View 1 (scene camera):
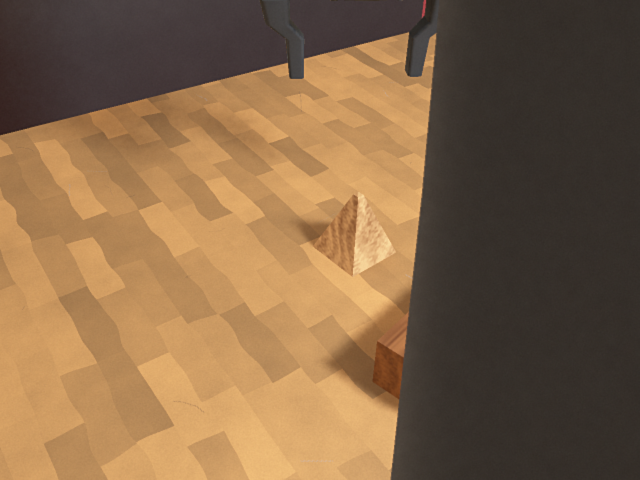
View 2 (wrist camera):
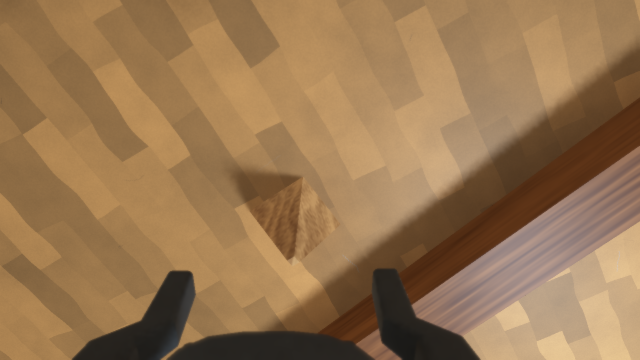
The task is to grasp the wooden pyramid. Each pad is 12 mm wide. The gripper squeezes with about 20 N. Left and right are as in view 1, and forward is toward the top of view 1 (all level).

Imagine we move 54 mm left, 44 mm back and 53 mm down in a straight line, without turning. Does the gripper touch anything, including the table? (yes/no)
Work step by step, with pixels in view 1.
Path of the gripper's tip: (355, 73) to (260, 189)
Height above the table: 105 mm to 52 mm
Nothing is in the way.
Answer: no
